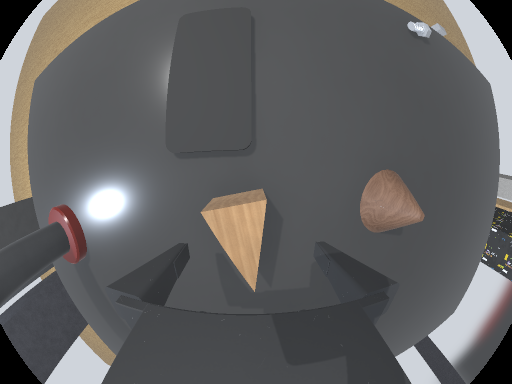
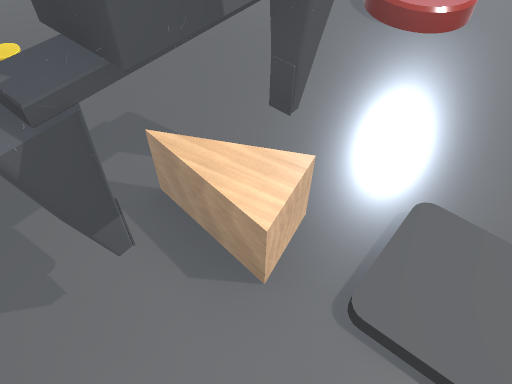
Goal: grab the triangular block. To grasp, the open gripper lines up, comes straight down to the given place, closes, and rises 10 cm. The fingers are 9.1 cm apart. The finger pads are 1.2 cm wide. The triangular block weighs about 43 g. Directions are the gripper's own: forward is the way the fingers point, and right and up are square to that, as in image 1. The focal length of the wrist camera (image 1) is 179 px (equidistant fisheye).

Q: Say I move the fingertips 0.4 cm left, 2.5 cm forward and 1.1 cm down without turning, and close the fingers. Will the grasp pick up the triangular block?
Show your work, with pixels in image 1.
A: Open fingertips: (195, 247) and (299, 246)
Their height above the table: 1.9 cm
Way in: clear.
The fingers overlap it by 2.3 cm from their tips.
Width at the pads: 2.1 cm
Once gripped, the pads press on it about 15° from head-on.
Weight: about 43 g
Center of mass: (242, 228), 2.0 cm horizontally from the middle of where it's gripped
The pads can hold that.
Answer: Yes

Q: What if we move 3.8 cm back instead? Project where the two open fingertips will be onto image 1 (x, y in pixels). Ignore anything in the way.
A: (169, 282) and (335, 280)

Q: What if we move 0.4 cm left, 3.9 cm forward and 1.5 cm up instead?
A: (196, 214) and (297, 213)
